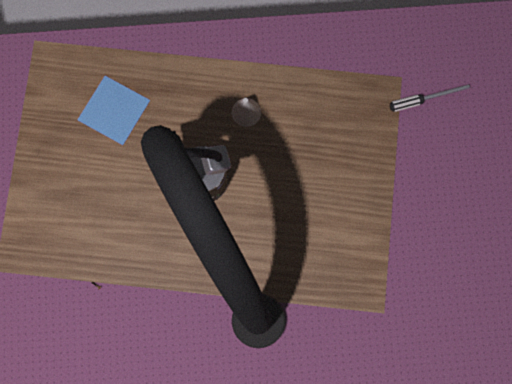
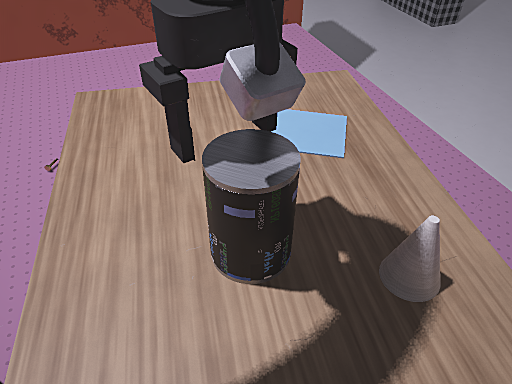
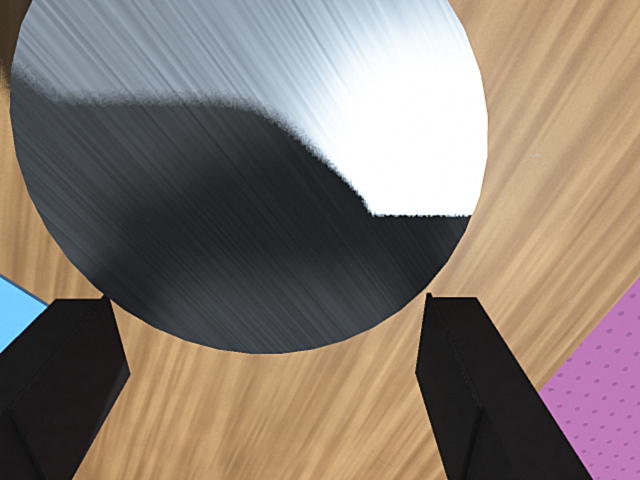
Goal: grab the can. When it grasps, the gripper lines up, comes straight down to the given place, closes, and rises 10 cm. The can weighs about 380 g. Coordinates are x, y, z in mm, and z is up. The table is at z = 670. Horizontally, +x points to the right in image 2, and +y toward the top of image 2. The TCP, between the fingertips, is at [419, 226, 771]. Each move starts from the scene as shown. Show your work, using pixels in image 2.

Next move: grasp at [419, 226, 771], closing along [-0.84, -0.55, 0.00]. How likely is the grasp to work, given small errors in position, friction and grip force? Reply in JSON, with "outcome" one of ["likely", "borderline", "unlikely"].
Open fingertips: [188, 153] and [259, 128]
Their height above the table: 101 mm
Way in: clear.
The fingers overlap it by 9 mm from their tips.
They meet a corner or a slope.
That's too steep for friction to hold.
Answer: {"outcome": "unlikely"}

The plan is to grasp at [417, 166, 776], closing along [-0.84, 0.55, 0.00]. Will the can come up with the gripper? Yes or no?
Open fingertips: [181, 166] and [257, 201]
Their height above the table: 106 mm
Way in: clear.
The fingers overlap it by 4 mm from their tips.
They meet a corner or a slope.
That's too steep for friction to hold.
Answer: No
